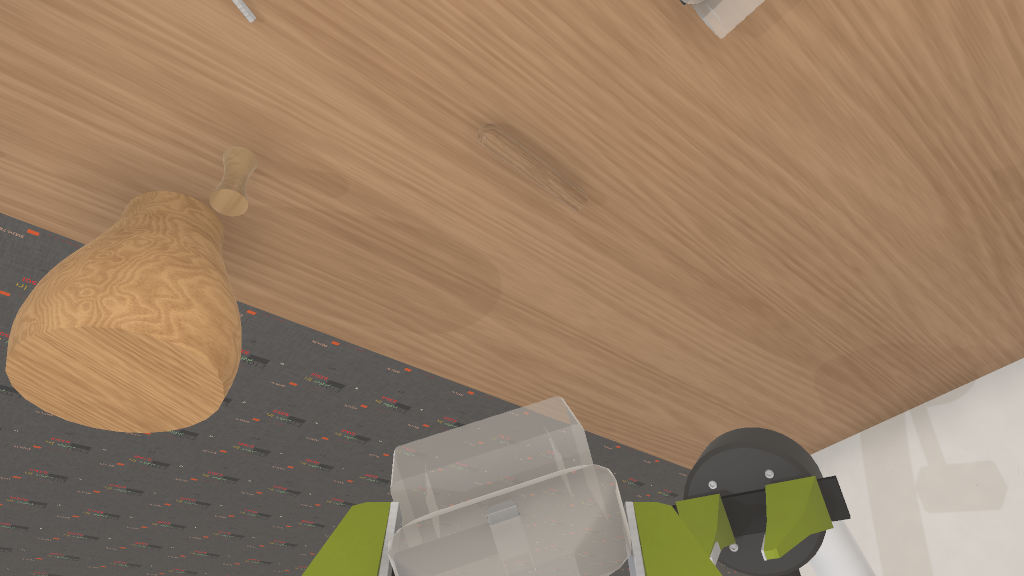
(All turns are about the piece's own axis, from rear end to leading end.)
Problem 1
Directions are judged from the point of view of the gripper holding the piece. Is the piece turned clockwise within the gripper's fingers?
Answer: No

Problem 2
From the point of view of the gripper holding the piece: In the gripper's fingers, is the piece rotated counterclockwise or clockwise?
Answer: Counterclockwise

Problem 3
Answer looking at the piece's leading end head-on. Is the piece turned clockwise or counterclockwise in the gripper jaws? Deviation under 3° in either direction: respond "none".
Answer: Clockwise
